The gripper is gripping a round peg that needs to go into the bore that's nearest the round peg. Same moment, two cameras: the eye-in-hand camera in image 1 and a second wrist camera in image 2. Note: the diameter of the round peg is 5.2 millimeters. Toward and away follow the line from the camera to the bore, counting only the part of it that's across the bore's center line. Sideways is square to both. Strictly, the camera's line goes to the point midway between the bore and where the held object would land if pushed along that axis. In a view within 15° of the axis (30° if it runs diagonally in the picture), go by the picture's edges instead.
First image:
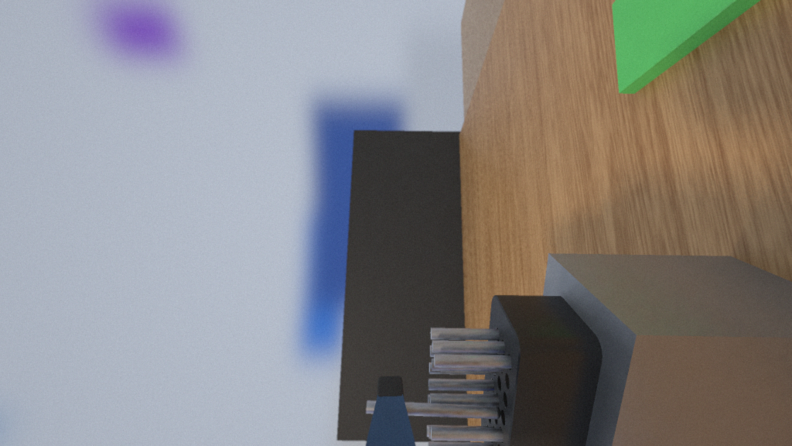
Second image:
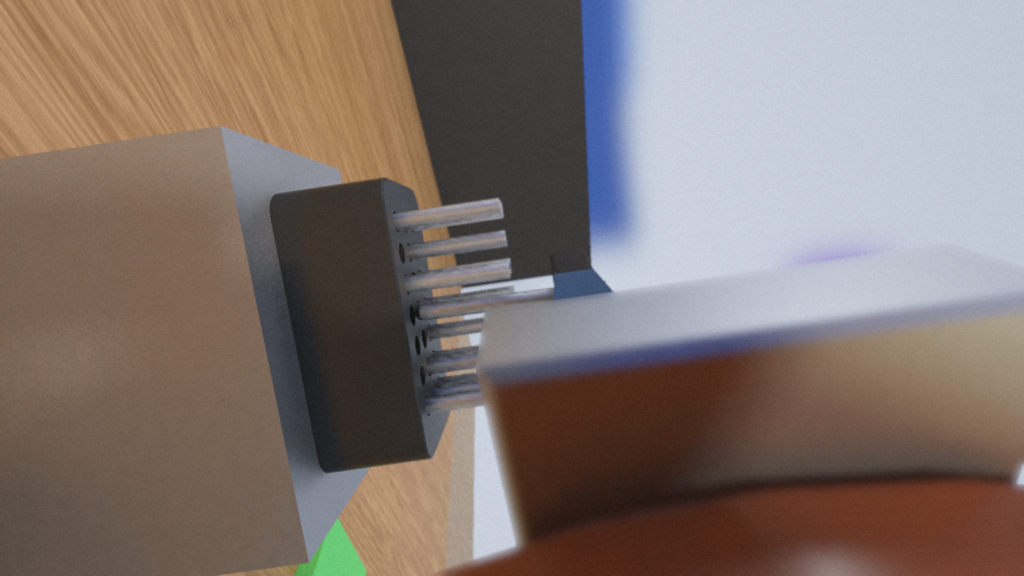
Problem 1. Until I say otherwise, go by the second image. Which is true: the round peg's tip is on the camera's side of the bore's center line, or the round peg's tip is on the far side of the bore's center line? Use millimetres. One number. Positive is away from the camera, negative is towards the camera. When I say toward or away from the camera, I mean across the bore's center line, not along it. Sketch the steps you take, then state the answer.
The second image: tip at [415, 313], bore at [412, 315]
The first image: tip at [501, 412], bore at [503, 417]
Let g be the gap along the axis, d the offset away from the second image's camera, and s the offset downward in the second image
s ≈ -0.5 mm
In the second image it looks 0.8 mm out along the axis: 0.97 g + 0.25 d = 0.8
In the first image it looks -1.8 mm across the axis (down is positive): -0.8 d - 0.6 s = -1.8
Solving: g = 0.1 mm, d = 2.6 mm
=> 2.6

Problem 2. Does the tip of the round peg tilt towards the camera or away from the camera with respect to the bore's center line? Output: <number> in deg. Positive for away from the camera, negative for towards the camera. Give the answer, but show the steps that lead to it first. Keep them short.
If it were straight, the round peg would be seen about 76° from end-on
It's seen about 77° from end-on
Its back end leans 77 - 76 = 1° away from the camera, so its tip points towards the camera
=> -1

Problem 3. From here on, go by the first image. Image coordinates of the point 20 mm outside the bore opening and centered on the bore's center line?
[458, 416]

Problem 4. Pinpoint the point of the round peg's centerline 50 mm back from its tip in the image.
[390, 407]

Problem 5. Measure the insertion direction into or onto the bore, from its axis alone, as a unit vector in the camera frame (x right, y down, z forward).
[1.00, 0.01, 0.00]

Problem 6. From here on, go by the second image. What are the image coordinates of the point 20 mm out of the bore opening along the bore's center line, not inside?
[476, 306]

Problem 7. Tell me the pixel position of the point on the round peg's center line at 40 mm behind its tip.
[540, 297]

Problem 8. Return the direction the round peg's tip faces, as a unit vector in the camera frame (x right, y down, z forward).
[-0.99, 0.13, -0.01]

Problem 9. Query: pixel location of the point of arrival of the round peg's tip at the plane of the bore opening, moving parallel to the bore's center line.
[414, 313]

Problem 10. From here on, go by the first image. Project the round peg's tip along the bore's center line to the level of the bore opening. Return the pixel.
[501, 412]
